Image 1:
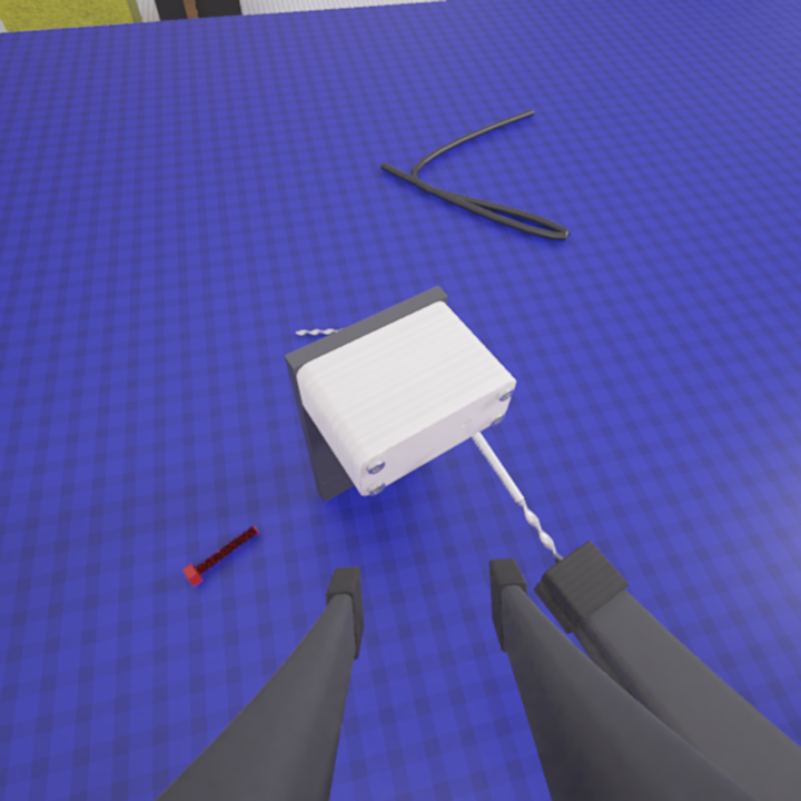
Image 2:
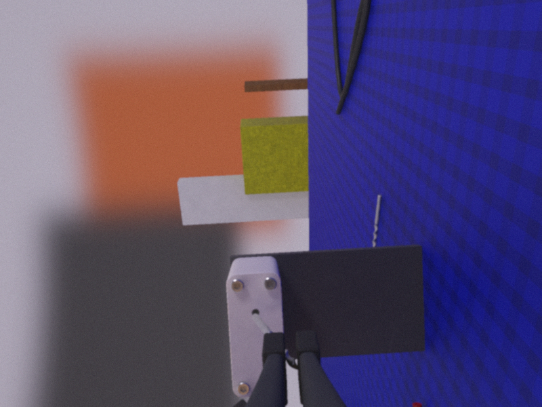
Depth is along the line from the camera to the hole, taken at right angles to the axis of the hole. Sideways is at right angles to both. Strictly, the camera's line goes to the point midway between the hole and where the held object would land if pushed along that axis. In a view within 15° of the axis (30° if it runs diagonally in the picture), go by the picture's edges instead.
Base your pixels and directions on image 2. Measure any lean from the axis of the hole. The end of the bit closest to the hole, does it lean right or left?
It leans left.
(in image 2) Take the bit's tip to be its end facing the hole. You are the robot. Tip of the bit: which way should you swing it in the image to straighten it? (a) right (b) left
a
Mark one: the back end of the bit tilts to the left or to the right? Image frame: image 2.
right
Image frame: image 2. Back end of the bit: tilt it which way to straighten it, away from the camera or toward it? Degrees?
Away from the camera, 1.6°
